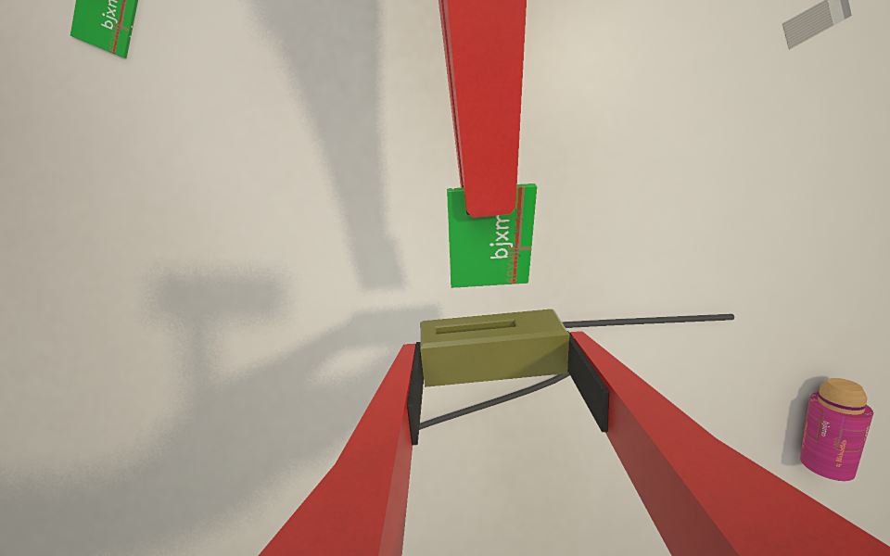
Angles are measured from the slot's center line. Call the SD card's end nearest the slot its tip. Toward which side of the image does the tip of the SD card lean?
Left

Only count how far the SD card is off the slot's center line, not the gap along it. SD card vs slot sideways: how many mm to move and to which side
4.9 mm, left

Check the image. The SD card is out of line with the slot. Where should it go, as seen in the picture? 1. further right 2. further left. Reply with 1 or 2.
2

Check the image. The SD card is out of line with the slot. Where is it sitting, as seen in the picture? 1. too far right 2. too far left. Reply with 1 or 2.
1

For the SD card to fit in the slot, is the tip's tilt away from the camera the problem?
Yes
